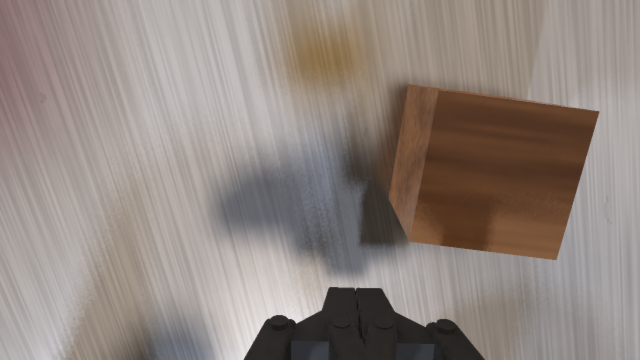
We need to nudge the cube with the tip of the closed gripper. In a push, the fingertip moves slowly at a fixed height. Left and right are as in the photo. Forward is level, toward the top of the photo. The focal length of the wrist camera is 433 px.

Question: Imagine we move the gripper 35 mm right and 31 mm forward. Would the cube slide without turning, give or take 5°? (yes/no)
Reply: no

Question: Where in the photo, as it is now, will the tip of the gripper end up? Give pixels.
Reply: [482, 214]
